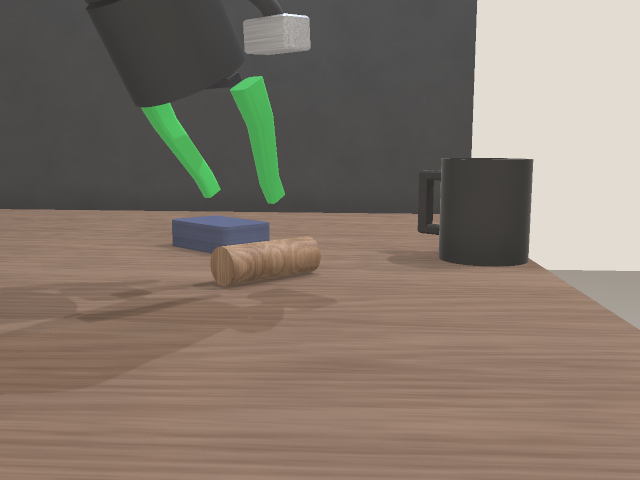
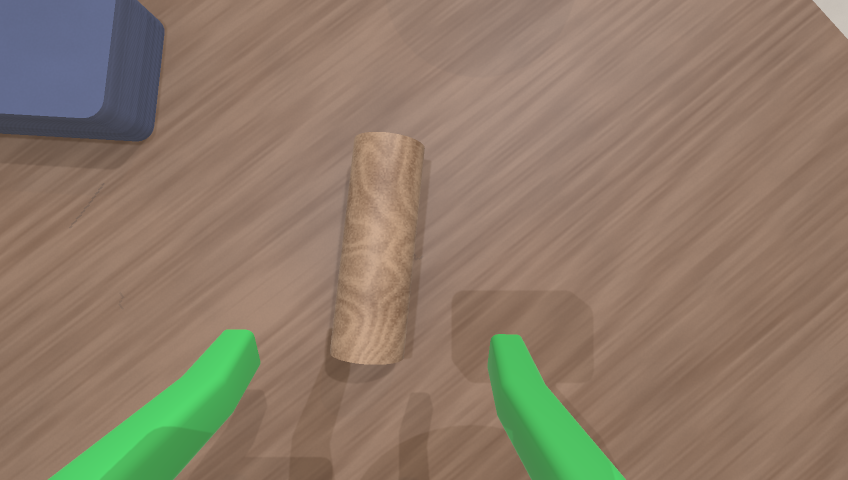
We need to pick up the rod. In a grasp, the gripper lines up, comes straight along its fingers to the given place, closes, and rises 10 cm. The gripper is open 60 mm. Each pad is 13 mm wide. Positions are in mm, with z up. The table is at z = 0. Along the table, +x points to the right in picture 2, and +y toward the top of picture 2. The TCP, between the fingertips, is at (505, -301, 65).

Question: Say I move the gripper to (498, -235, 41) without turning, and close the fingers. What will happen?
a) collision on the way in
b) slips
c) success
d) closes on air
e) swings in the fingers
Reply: d
